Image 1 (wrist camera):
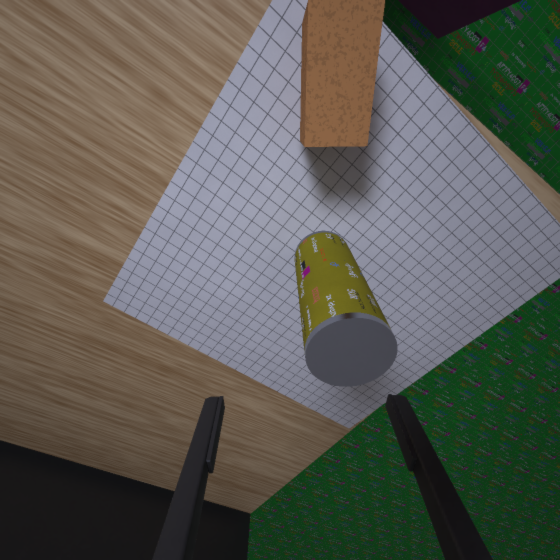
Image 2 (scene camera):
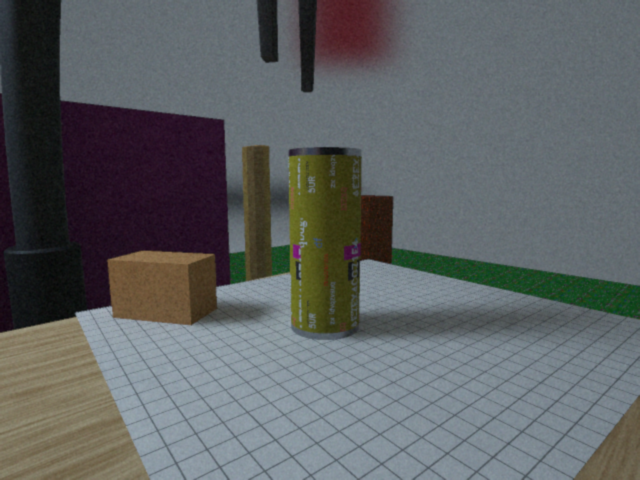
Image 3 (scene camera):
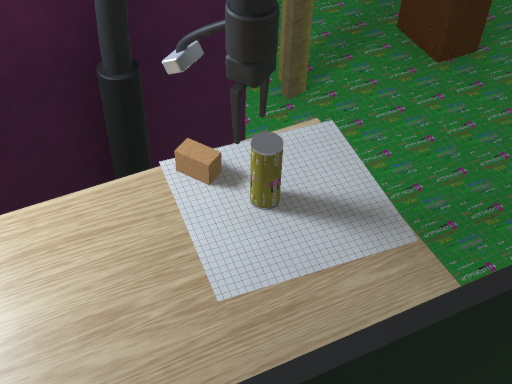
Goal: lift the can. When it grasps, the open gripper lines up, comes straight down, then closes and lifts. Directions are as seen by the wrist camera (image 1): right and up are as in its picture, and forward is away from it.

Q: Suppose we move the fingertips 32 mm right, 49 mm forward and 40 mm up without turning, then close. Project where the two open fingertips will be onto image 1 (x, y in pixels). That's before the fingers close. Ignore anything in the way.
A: (294, 300) and (411, 299)

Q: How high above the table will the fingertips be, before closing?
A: 115 mm

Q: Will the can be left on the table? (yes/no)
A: yes
